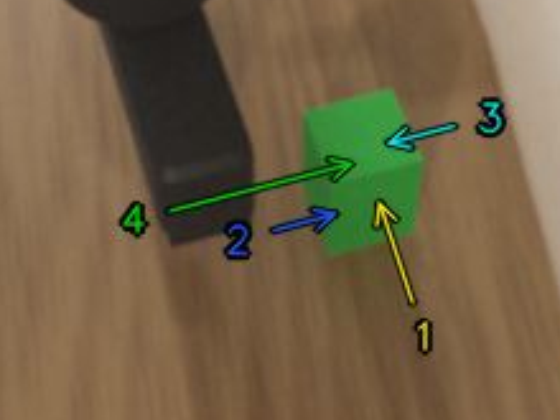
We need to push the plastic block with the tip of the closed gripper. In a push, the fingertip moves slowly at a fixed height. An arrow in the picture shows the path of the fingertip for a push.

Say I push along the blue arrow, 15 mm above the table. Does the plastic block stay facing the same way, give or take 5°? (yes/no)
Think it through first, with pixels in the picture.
The push goes from [273, 230] to [334, 214].
In the picture, it goes mostly right.
The center of mass is at [359, 173]. Projected to the push's height, it's at [359, 183].
The push's line passes below the center of mass.
Pushing right, below the center of mass, turns it counterclockwise.
Answer: no
